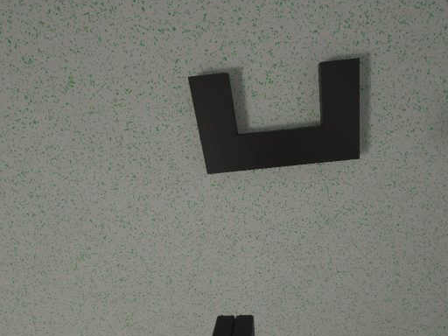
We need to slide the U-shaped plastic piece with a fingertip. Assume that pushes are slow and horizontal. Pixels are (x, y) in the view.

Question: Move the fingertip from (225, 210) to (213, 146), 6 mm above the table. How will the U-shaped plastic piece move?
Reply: It slides, and turns clockwise by about 20° (seen from above).
